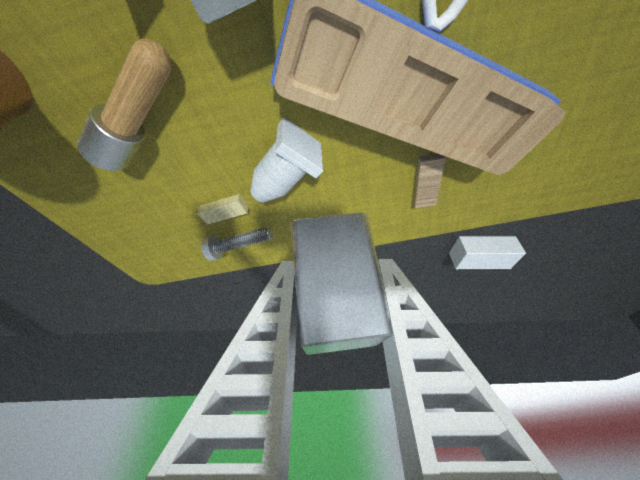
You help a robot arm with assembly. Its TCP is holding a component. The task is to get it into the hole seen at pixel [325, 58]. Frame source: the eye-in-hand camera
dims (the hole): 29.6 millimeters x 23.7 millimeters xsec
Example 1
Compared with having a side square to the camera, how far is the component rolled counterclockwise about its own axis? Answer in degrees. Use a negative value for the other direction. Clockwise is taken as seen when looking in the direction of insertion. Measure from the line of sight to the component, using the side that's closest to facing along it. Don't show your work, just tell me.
-5
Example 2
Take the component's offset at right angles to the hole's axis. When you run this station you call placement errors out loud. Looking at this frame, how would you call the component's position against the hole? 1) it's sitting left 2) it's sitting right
1
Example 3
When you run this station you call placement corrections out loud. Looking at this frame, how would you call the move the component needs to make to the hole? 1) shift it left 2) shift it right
2
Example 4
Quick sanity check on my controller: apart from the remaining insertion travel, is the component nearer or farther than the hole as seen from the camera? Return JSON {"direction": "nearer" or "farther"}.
{"direction": "farther"}
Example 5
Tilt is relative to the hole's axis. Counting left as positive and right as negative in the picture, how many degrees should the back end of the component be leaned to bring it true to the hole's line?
3°
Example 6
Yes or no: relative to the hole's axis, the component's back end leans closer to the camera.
no
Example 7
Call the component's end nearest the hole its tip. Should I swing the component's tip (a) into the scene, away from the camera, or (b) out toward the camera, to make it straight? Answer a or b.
a
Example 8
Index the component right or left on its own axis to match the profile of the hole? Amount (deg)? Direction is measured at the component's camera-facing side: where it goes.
23° right
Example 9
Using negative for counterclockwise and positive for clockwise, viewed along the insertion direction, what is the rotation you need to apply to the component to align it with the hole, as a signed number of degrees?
+23°
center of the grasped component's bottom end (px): (328, 236)
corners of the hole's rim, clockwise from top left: (312, 9), (363, 33), (336, 98), (291, 81)
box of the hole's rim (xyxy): [291, 9, 363, 98]
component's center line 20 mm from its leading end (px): (337, 295)
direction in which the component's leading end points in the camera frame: [-0.12, -0.90, 0.42]
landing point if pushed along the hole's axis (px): (318, 109)
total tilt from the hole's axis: 15°
